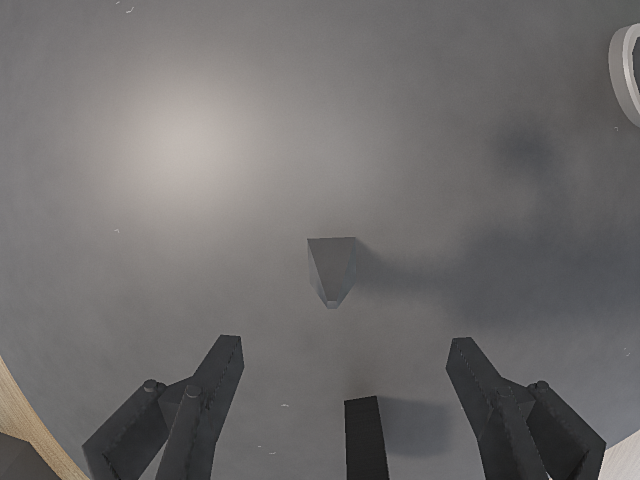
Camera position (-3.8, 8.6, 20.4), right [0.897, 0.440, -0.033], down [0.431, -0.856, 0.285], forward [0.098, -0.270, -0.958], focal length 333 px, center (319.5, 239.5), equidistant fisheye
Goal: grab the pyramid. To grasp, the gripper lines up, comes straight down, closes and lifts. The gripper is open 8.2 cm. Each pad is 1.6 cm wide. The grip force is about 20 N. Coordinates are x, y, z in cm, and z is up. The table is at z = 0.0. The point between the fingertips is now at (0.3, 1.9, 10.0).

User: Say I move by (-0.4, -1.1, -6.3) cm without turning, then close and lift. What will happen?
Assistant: It's held firmly, and lifts cleanly.
